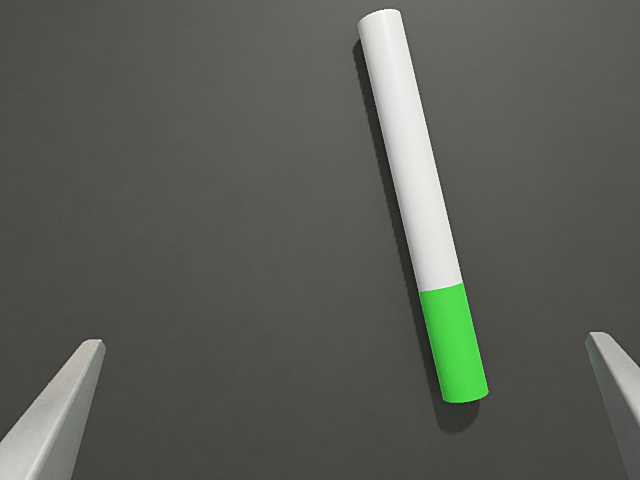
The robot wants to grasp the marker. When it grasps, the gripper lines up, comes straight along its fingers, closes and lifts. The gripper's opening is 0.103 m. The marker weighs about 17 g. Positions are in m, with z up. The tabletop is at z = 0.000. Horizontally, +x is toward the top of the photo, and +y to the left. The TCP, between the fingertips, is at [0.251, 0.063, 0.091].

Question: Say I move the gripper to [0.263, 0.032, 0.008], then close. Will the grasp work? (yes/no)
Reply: yes

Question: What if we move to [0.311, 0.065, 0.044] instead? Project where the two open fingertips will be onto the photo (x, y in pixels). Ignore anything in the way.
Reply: [165, 118] and [506, 108]

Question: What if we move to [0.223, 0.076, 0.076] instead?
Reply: [78, 446] and [506, 443]

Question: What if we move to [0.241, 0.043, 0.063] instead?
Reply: [222, 364] and [618, 359]
